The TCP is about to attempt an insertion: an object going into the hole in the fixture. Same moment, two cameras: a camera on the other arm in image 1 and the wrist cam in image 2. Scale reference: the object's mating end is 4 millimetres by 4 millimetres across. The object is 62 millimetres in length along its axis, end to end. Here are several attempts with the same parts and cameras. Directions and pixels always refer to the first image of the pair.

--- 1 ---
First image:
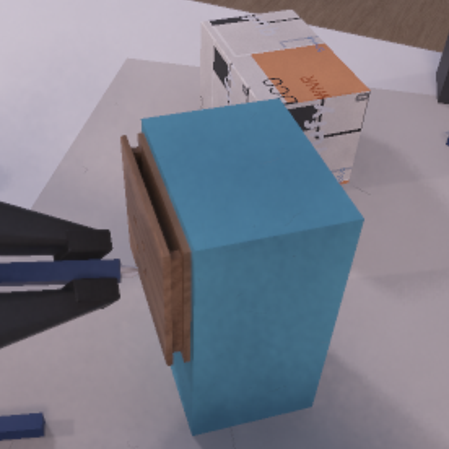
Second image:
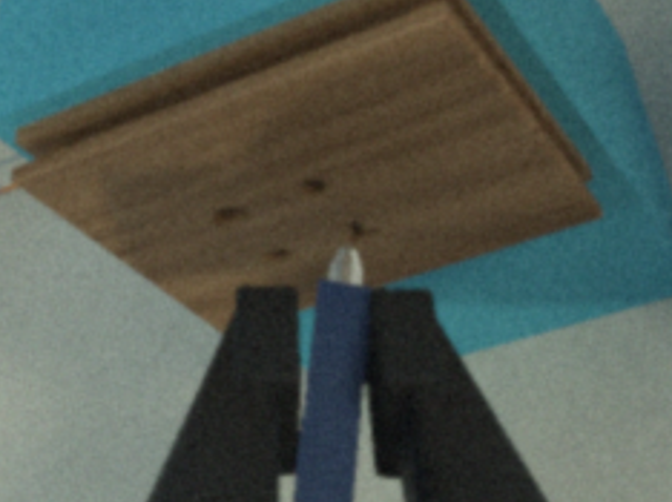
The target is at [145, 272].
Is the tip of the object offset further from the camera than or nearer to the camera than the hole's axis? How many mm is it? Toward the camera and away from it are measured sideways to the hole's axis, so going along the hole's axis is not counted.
0.9 mm further

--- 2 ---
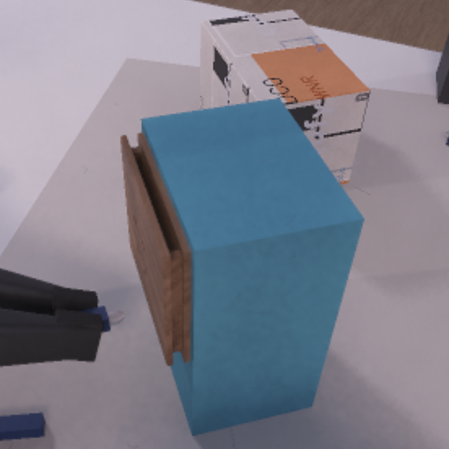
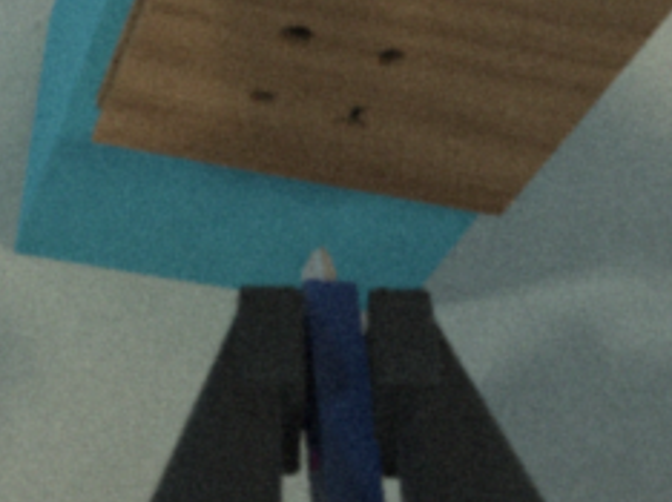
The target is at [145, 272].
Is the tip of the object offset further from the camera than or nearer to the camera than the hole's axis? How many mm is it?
11.3 mm further

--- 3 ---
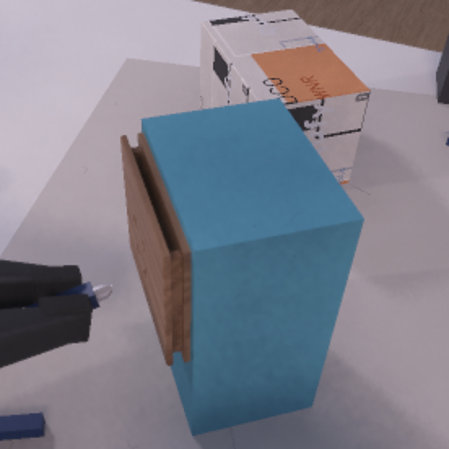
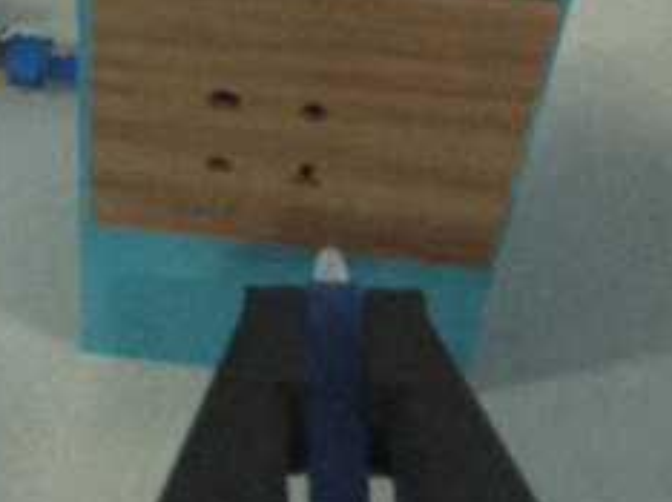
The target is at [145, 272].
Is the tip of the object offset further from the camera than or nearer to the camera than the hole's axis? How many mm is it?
2.6 mm nearer

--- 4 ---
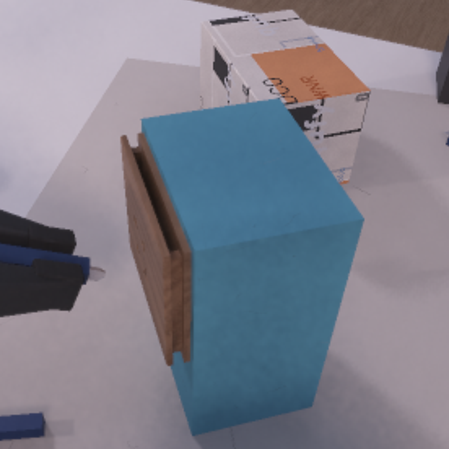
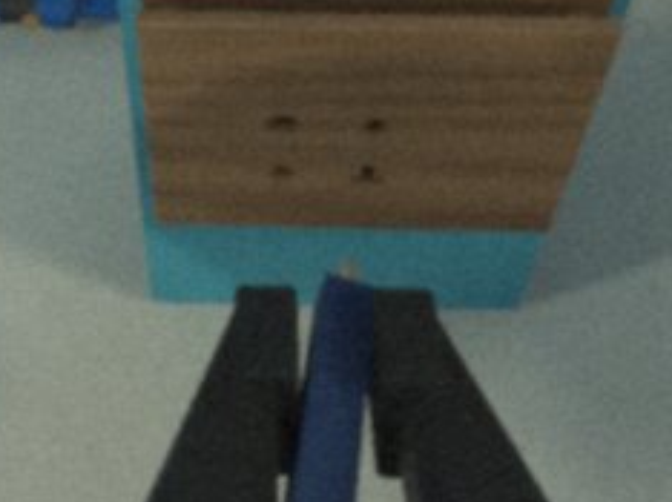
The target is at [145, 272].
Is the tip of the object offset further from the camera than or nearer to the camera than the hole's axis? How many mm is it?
1.9 mm further

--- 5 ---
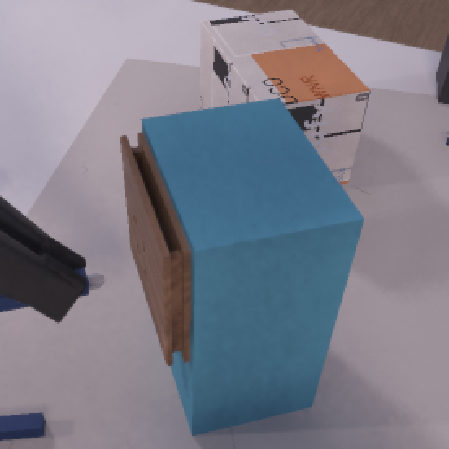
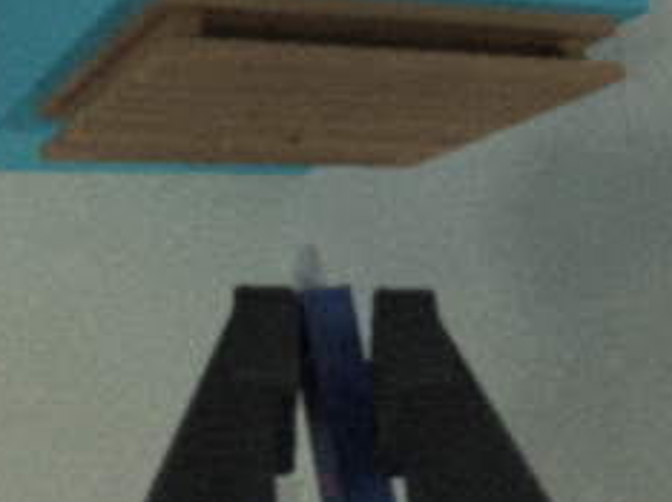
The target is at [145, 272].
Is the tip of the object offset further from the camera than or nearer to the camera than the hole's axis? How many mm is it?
0.8 mm nearer

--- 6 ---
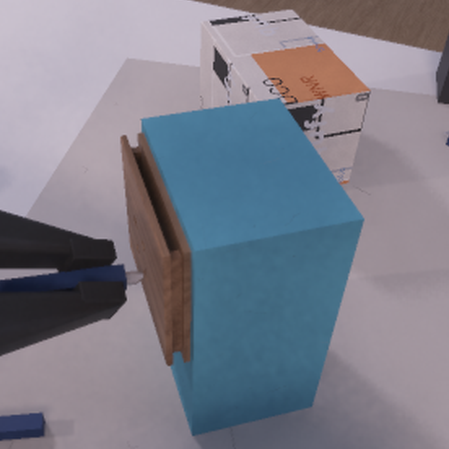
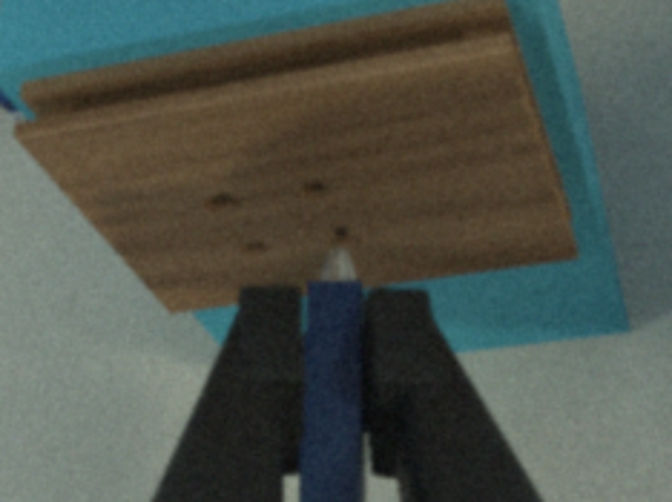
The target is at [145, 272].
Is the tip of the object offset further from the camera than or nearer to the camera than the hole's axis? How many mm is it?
2.1 mm further
